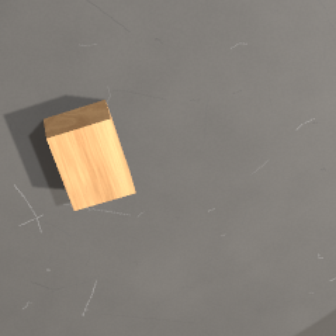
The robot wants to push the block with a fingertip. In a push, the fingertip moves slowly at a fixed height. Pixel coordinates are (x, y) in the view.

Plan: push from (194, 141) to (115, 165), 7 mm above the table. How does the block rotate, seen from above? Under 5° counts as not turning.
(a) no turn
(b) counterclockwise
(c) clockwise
c
